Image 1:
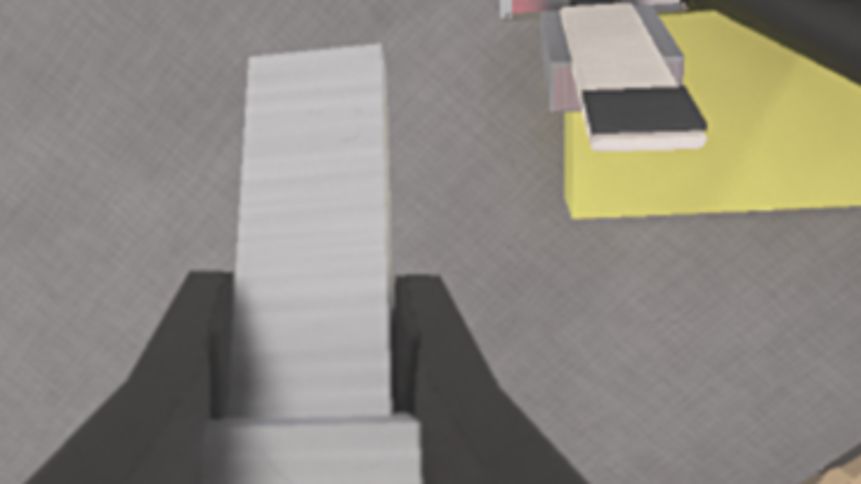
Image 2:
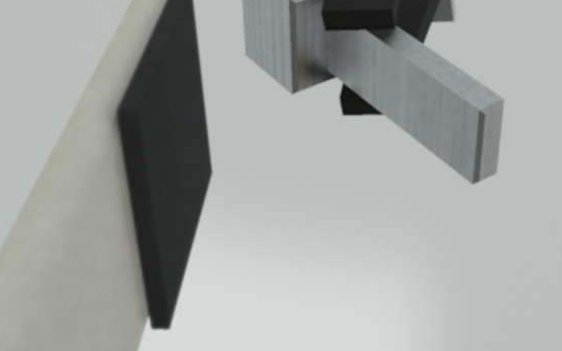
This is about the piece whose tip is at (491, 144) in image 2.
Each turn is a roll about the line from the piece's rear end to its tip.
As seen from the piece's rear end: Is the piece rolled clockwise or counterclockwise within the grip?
counterclockwise
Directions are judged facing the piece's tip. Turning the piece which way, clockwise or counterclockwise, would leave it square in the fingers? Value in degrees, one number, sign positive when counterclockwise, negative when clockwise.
11
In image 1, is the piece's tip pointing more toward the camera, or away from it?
away
